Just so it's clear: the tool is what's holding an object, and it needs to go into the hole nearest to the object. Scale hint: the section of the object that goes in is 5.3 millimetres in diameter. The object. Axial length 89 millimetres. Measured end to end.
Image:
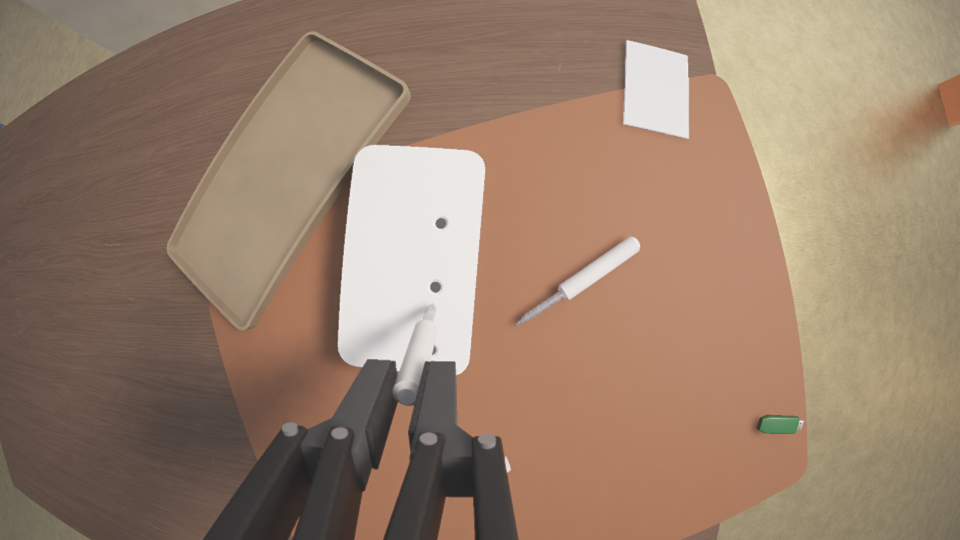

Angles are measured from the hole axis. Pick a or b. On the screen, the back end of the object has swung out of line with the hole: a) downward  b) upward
a

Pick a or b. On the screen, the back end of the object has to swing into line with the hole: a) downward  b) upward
b

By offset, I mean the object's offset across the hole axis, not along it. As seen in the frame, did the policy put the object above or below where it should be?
Below

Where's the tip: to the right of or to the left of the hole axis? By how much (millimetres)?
Left, 0.9 mm

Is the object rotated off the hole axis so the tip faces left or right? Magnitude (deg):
Right, 1°

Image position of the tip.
(433, 303)

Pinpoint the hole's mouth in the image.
(435, 287)

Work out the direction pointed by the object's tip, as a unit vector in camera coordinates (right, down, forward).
[0.00, -0.29, 0.96]

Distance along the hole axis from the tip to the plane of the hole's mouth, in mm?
Can't tell exactly from nearly end-on: roughly 0 to 18 mm. A look from the side would settle it.

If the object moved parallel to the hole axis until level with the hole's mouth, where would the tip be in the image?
(433, 303)

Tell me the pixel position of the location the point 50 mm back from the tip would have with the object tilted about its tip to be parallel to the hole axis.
(422, 312)
